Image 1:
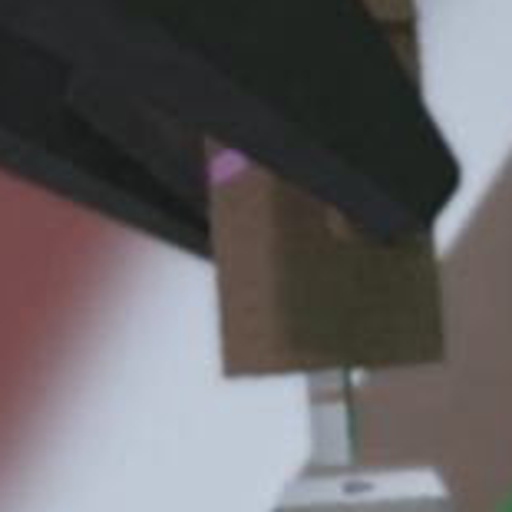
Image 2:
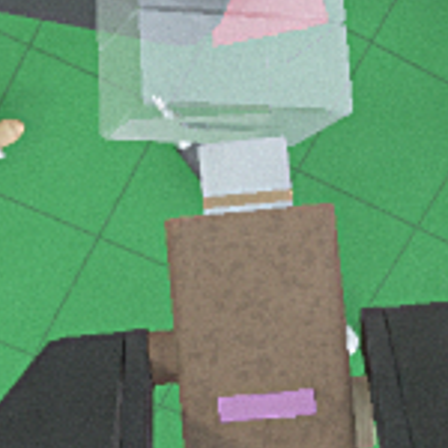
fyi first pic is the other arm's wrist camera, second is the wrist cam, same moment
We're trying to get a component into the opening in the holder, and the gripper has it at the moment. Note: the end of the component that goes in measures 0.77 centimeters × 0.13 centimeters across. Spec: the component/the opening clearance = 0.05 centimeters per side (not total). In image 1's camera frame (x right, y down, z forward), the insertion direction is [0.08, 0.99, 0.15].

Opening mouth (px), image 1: (358, 486)
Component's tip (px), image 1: (337, 465)
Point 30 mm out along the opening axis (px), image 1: (326, 89)
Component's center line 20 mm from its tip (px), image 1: (318, 203)
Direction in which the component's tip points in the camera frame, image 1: [0.07, 0.99, 0.10]
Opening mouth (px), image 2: (224, 127)
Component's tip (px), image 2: (242, 141)
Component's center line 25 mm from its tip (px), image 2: (268, 428)
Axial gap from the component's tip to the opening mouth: 1.6 mm
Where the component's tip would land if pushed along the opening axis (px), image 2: (240, 123)
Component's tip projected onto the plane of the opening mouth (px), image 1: (339, 486)
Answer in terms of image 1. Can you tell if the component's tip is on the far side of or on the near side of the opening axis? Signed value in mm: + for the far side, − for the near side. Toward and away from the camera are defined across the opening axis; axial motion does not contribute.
1.0
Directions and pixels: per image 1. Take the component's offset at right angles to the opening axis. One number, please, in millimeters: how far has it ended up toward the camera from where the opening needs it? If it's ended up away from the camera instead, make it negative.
-1.0 mm
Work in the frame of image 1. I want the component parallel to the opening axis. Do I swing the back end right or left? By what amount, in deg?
Left, 0.4°
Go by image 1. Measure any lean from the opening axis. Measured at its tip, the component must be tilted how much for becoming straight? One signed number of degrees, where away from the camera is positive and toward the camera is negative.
+2.9°
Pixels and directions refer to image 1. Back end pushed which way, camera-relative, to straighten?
Toward the camera.
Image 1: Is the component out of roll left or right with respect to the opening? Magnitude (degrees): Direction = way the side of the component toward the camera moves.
Right, 22.6°
